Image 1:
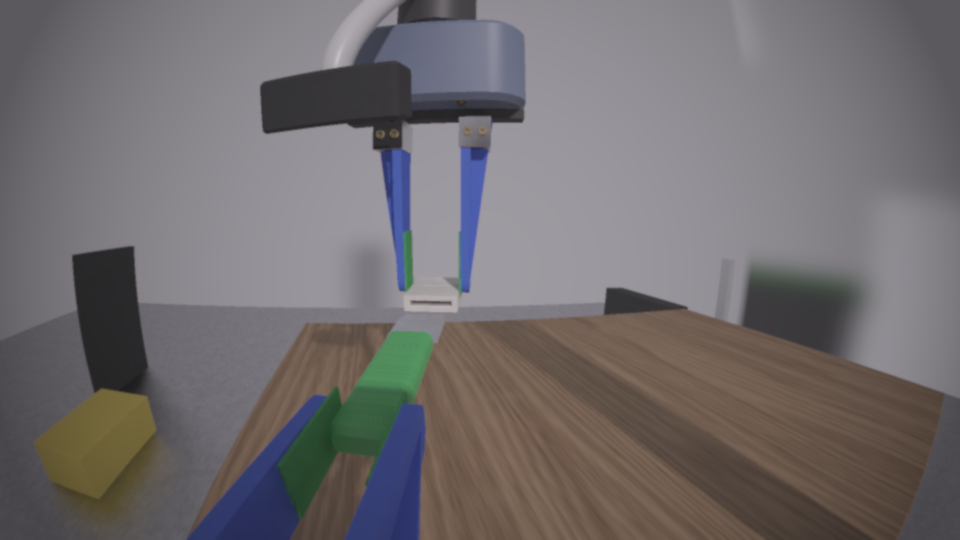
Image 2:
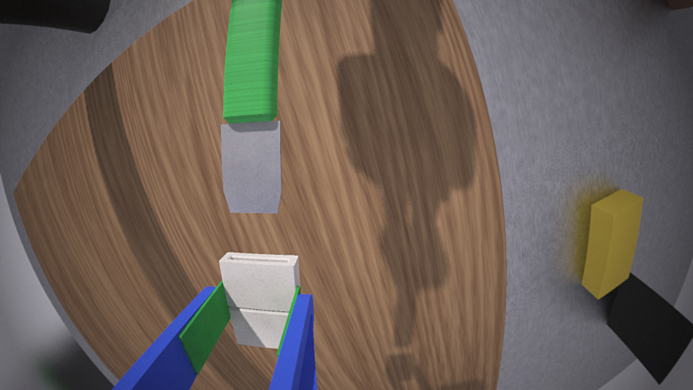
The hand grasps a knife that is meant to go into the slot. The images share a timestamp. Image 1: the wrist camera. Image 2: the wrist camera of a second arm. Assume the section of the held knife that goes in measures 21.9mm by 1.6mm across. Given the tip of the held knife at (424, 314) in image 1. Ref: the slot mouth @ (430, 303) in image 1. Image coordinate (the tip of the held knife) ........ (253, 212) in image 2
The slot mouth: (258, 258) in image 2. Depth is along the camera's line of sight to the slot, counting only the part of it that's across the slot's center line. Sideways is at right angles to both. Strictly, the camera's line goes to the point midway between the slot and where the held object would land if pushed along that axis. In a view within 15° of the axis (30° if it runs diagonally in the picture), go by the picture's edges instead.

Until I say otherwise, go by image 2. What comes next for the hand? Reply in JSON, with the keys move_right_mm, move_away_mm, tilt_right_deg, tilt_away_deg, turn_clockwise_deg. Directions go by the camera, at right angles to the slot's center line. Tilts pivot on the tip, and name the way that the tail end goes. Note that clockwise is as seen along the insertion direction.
{"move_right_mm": 0.0, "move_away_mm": 0.0, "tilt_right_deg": 0, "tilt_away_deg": 0, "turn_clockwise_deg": 0}

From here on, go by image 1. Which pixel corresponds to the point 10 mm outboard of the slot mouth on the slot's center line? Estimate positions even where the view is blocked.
(427, 309)

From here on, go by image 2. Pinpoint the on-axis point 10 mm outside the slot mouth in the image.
(255, 233)

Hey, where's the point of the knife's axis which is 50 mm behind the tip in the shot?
(251, 71)

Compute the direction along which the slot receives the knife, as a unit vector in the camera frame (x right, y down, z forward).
[0.00, 0.98, 0.18]

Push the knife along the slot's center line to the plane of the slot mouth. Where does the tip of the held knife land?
(258, 258)

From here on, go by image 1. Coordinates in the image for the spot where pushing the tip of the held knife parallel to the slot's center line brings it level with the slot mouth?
(430, 303)

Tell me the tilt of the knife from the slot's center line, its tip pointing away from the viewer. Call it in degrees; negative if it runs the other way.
0
